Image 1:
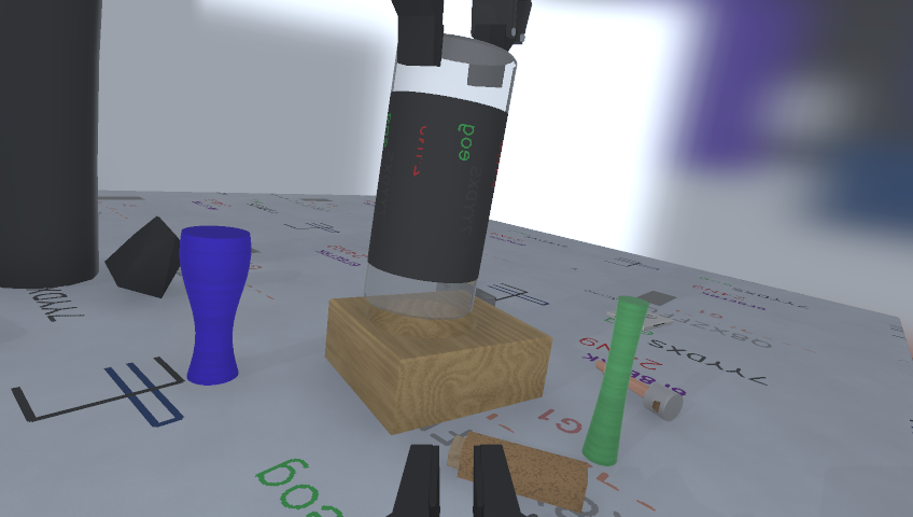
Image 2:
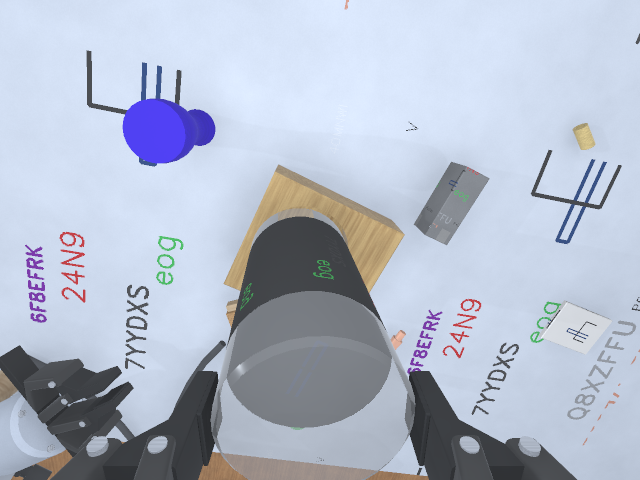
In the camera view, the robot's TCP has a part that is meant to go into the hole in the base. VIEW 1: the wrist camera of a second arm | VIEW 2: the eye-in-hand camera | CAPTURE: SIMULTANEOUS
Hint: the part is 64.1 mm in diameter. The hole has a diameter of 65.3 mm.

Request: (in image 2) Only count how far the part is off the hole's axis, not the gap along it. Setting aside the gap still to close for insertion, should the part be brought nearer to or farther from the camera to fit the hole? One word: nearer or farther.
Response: farther
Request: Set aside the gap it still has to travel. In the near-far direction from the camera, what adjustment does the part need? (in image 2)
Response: Move it farther from the camera.
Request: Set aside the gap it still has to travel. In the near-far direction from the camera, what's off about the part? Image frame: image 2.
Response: It's too near the camera.
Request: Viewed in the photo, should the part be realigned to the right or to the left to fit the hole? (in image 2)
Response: Right
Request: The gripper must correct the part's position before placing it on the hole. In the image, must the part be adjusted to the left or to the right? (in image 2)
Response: To the right
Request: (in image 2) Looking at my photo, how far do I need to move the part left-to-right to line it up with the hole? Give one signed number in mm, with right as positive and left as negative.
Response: +2.9 mm
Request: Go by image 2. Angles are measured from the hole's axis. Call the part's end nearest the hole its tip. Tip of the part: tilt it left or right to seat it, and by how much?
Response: Right by 3°
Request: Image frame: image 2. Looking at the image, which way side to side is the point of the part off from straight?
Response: Left
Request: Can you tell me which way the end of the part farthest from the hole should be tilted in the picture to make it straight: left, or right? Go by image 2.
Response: Left
